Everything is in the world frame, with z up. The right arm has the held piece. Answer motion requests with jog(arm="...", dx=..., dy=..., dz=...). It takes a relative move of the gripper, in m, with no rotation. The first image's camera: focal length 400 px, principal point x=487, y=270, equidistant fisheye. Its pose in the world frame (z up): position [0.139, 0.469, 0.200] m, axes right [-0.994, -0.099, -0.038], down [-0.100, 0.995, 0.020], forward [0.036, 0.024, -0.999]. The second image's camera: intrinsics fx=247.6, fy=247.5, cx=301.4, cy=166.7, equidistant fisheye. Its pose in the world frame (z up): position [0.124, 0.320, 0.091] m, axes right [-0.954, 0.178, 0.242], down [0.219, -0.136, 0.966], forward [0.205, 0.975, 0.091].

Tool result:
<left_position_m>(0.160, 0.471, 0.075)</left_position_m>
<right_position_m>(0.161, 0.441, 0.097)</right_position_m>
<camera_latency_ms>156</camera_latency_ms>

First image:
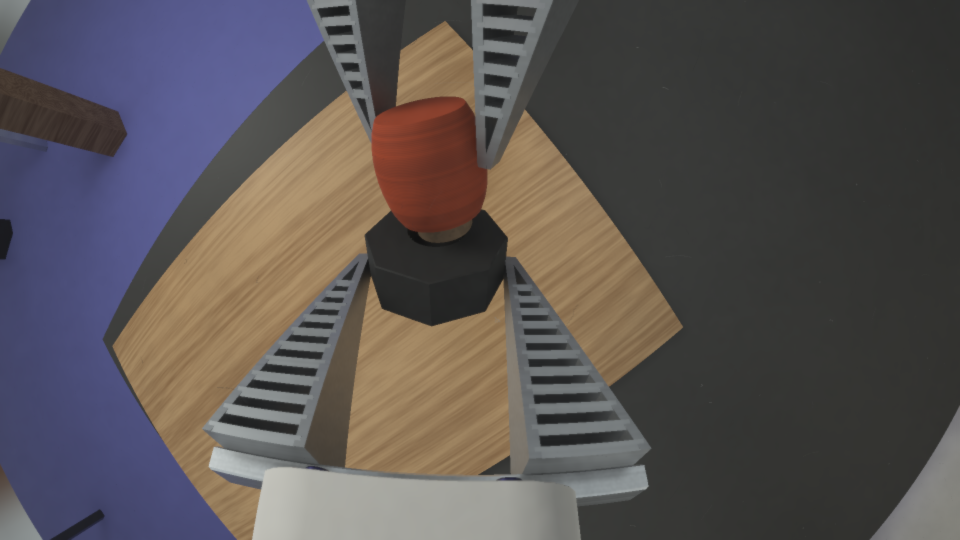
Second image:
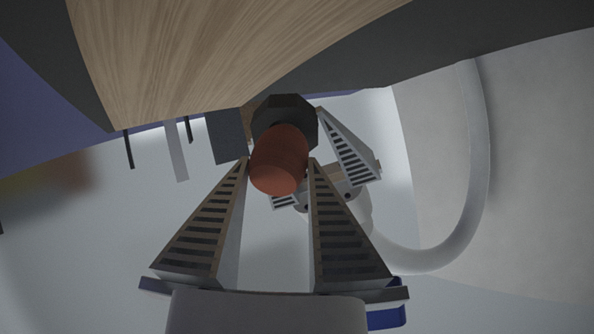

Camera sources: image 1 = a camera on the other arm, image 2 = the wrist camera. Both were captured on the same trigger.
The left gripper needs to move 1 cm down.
jog(arm="left", dx=0.000, dy=0.000, dz=-0.010)
